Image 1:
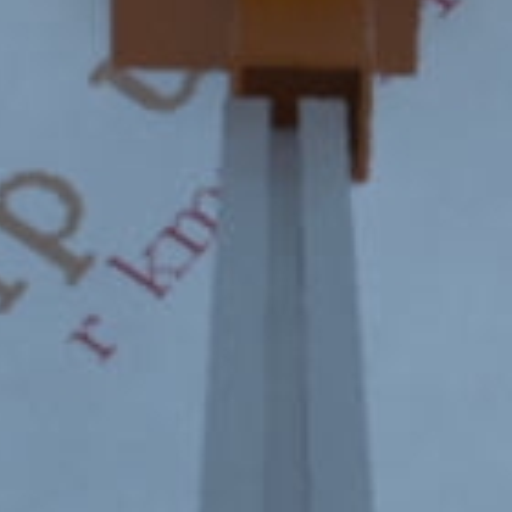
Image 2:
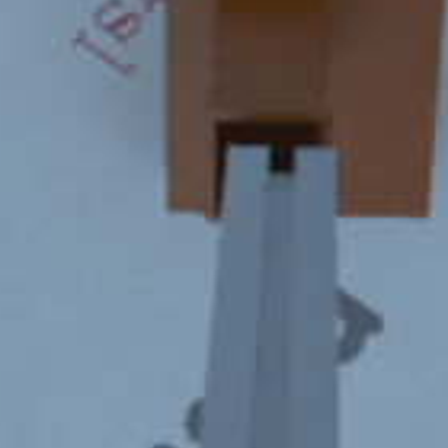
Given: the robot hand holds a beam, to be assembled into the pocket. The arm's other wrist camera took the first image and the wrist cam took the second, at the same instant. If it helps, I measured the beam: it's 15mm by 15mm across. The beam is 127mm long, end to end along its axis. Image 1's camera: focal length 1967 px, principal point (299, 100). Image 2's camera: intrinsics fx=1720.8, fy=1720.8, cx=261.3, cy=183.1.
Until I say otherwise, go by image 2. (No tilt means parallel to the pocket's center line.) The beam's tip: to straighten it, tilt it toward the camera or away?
Away, by 2°.
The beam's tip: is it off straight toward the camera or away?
Toward, by 2°.
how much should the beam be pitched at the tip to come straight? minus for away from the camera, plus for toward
-2°
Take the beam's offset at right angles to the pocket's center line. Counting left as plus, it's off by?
-2.1 mm
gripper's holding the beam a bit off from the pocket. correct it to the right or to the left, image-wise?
to the left
